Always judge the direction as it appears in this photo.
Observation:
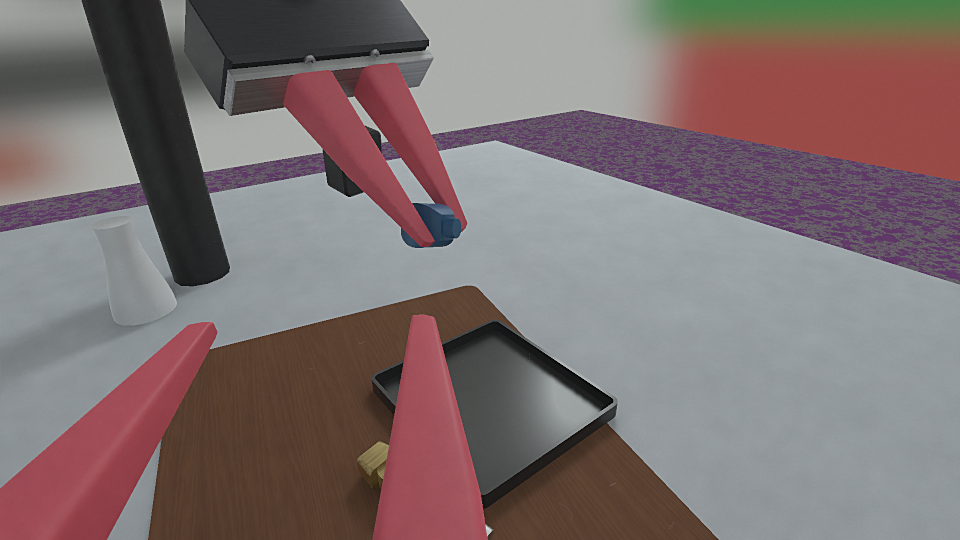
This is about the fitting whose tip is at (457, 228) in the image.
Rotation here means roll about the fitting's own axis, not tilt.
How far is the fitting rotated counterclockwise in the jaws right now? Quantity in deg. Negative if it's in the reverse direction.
-17

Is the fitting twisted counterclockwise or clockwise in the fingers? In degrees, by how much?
clockwise, 17 degrees
